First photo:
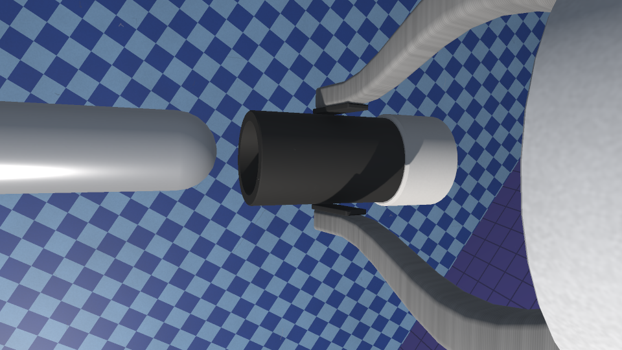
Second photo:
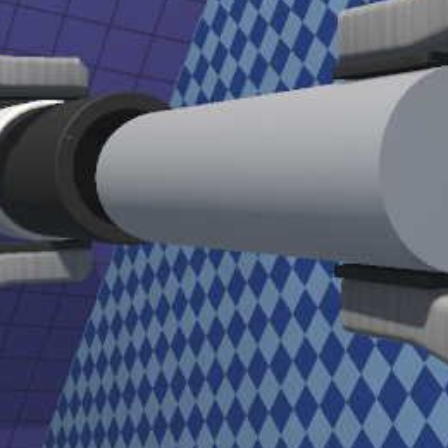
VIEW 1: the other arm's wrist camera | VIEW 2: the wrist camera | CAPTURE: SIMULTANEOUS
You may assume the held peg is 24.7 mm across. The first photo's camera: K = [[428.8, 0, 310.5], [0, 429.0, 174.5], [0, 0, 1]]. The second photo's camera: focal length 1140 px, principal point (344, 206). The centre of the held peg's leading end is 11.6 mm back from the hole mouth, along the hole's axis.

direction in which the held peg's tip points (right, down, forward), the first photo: [0.92, -0.01, 0.40]
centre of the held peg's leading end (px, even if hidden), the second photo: (139, 178)
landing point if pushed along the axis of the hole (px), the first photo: (250, 151)
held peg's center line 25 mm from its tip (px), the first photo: (130, 149)
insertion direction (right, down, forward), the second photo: [-0.53, -0.02, 0.85]
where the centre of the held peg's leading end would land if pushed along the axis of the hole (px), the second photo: (118, 178)
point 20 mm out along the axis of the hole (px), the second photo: (169, 166)
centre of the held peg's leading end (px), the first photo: (215, 151)
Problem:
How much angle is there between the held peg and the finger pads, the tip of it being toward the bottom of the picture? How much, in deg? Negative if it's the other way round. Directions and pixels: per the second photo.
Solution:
0
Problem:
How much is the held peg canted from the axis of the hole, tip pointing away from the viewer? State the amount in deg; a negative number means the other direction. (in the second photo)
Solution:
+1
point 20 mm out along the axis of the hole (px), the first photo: (186, 157)
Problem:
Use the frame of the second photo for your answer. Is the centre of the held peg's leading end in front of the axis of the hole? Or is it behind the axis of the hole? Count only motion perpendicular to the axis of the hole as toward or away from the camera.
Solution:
in front
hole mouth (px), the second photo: (131, 168)
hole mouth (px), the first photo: (248, 158)
